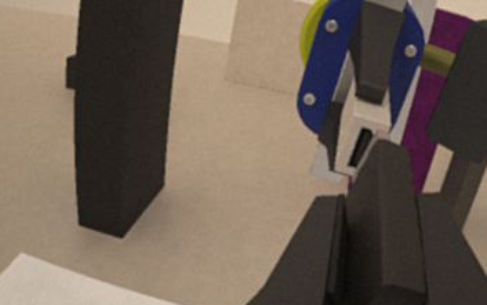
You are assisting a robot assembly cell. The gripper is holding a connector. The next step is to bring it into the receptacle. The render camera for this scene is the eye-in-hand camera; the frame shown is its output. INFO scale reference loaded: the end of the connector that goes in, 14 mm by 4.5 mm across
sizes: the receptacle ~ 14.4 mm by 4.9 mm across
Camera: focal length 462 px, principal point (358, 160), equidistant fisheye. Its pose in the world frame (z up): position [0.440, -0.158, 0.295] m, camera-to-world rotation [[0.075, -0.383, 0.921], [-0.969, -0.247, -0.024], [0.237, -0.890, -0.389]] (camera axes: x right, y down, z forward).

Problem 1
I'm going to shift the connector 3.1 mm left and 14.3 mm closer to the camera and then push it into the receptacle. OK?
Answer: No. That move goes the wrong way. Roll the connector 6.7 degrees counterclockwise, as seen from its tail end. Shift the connector 3.1 mm left and 14.3 mm farther from the camera. Then push it straight in.

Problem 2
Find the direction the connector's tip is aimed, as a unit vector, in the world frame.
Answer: [0.98, 0.10, 0.15]

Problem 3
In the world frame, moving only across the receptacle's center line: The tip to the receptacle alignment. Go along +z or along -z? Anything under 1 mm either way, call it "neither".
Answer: -z

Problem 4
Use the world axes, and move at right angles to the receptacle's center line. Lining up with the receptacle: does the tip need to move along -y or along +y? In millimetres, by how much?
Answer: 0.0 mm
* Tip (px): (373, 154)
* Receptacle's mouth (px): (361, 149)
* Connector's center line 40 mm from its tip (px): (377, 281)
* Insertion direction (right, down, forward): [0.03, -0.53, 0.84]
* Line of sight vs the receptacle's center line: 31.0 degrees
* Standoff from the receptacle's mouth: 26.4 mm
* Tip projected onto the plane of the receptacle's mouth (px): (373, 106)
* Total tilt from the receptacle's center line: 1.2 degrees
